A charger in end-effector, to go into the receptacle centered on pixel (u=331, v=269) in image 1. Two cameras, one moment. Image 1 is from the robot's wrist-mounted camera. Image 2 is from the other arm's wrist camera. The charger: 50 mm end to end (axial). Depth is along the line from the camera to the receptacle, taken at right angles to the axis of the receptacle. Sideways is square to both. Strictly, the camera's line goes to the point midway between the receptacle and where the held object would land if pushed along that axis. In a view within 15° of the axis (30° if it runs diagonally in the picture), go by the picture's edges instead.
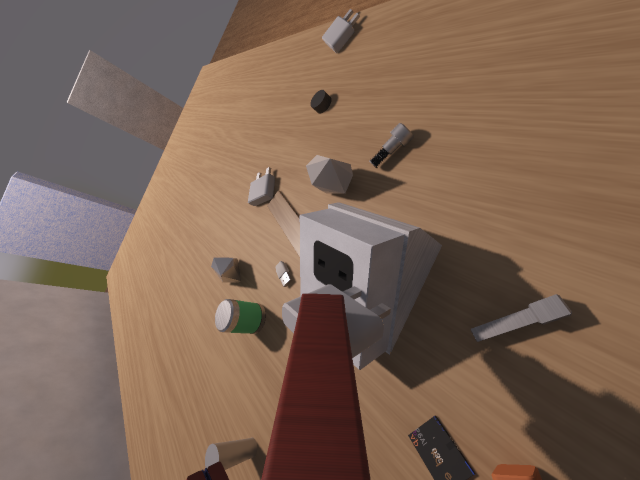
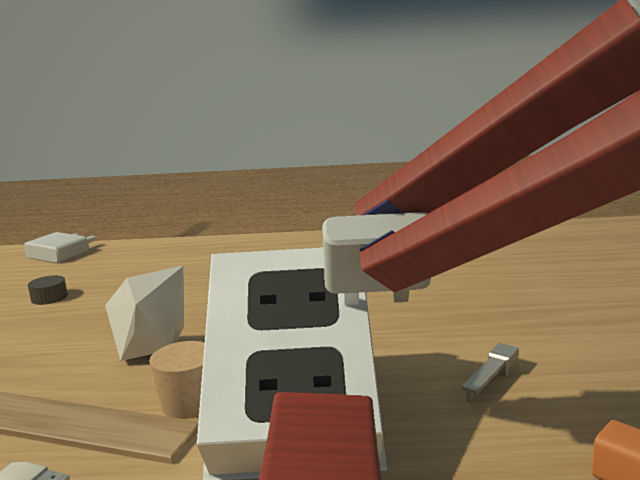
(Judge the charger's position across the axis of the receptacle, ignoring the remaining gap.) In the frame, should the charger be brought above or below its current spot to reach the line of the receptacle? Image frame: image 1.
Above
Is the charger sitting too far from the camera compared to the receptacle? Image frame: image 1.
No
